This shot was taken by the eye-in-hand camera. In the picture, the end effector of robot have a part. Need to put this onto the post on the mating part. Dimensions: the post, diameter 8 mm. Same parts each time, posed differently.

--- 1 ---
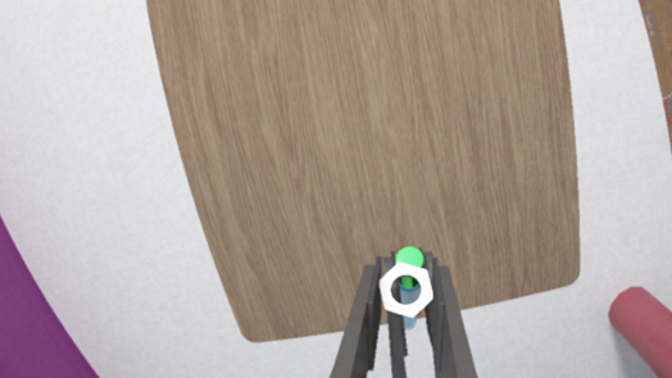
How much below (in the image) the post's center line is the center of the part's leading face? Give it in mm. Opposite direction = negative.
10
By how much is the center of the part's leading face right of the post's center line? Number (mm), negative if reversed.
-1
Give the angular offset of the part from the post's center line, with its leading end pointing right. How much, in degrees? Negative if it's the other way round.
1
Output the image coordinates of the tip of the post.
(410, 259)
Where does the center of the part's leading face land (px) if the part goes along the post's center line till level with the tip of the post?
(406, 292)
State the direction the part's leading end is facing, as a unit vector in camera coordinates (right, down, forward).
[0.04, 0.30, 0.95]

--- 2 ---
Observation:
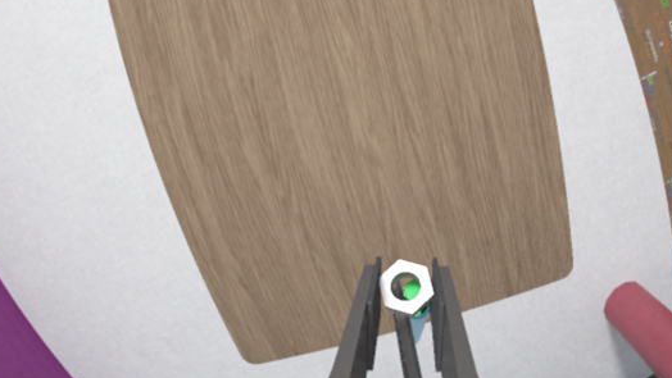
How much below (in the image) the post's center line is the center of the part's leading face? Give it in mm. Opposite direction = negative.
1
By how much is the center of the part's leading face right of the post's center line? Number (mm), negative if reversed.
-3
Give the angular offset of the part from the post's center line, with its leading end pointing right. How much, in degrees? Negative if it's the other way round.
3
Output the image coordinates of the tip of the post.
(418, 290)
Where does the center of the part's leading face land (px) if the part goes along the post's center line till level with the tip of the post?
(406, 293)
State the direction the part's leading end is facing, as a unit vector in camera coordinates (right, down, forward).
[0.08, 0.43, 0.90]
